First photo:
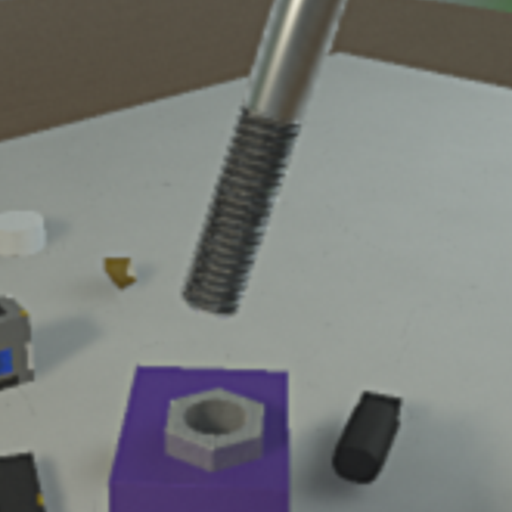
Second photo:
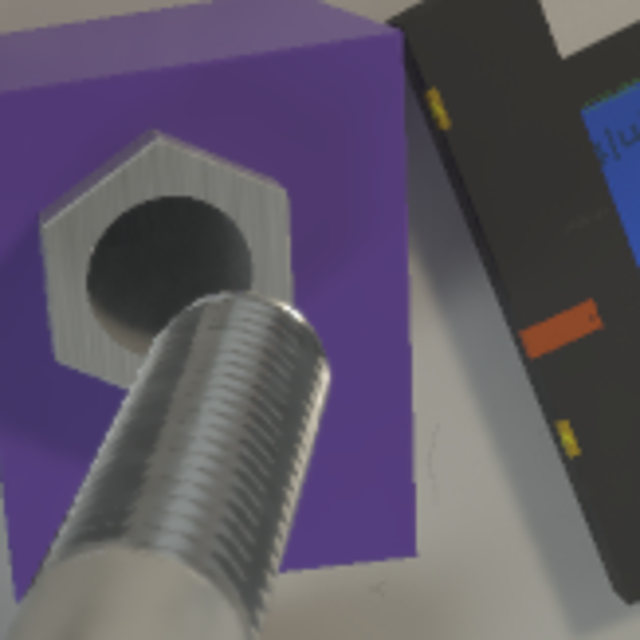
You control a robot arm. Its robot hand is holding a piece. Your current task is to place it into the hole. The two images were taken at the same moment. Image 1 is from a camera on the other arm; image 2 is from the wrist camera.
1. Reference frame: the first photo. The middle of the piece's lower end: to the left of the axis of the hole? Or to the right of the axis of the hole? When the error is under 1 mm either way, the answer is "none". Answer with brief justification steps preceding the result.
Leading end at (208, 303), hole at (215, 416)
Gap along the axis ≈ 40.9 mm
Pushed straight in, it lands at (208, 412)
Its miss has a component of 7.4 px to the left
Scale that way ≈ 3.01 px/mm
Offset = 7.4 / 3.01 = 2.5 mm
So: left
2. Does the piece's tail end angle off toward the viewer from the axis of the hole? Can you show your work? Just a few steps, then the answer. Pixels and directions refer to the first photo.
If it were straight, the piece would be seen about 63° from end-on
It's seen about 67° from end-on
Its tail end leans 67 - 63 = 4° away from the viewer, so its leading end points toward the viewer
So: no
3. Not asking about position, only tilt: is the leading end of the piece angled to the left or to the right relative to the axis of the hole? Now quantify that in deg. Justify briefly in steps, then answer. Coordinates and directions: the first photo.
Leading end at (208, 303)
50 mm back along its center line: (257, 158)
If it were straight, that would be at (209, 153)
The difference has a component of 48.4 px to the right
At about 3.35 px/mm, that's 48.4 / 3.35 = 14.4 mm
Its tail end leans asin(14.4 / 50) = 17° that way, so its leading end points to the left
So: 17° left
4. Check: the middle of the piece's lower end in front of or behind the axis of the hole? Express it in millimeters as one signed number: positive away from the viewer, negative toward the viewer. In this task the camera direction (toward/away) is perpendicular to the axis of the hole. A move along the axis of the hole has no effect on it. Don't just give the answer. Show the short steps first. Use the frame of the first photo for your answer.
The first photo: leading end at (208, 303), hole at (215, 416)
The second photo: leading end at (238, 373), hole at (169, 278)
Let g be the gap along the axis, d the offset away from the first photo's camera, and s the offset to the right in the first photo
s ≈ -2.5 mm
In the first photo it looks 35.5 mm out along the axis: 0.83 g + 0.55 d = 35.5
In the second photo it looks 12.9 mm out along the axis: 0.24 g + 0.91 d - 0.35 s = 12.9
Solving: g = 41.2 mm, d = 2.3 mm
So: +2.3
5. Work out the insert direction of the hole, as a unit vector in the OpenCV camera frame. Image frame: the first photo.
[0.01, 0.91, 0.41]
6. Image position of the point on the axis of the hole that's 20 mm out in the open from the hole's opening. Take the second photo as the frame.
(189, 313)
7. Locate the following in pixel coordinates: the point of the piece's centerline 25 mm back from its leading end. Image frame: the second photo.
(204, 462)
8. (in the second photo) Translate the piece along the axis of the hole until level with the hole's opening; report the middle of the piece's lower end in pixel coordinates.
(190, 293)
